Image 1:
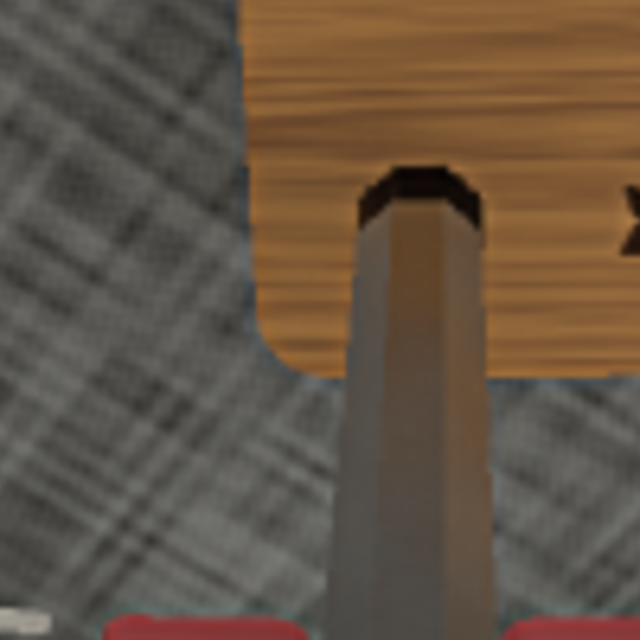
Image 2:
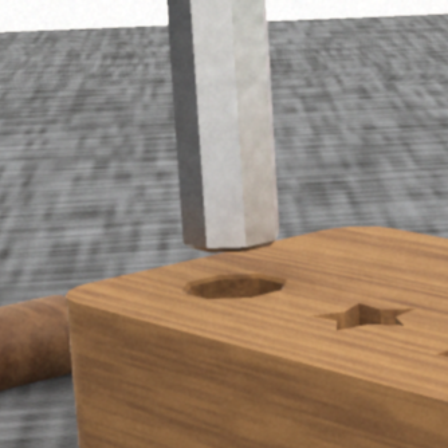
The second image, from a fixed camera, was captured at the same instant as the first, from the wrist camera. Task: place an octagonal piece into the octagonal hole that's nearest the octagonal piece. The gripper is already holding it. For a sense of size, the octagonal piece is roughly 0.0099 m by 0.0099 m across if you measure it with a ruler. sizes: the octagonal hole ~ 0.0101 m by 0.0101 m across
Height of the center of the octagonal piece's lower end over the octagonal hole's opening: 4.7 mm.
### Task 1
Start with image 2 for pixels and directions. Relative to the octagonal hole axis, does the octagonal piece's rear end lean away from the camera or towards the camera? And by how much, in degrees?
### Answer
0.0 degrees
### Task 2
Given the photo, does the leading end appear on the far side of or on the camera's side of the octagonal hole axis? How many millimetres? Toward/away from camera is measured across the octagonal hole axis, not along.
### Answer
0 mm
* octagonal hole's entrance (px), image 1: (420, 224)
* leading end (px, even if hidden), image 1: (419, 251)
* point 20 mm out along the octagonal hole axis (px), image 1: (417, 351)
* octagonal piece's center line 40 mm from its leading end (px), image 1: (412, 561)
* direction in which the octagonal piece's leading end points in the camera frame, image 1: [0.00, -0.33, 0.95]
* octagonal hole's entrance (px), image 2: (234, 286)
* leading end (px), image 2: (232, 243)
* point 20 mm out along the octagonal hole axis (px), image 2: (223, 102)
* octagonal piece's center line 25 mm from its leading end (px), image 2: (217, 9)
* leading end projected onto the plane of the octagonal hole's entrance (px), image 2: (234, 286)
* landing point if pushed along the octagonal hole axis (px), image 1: (420, 224)
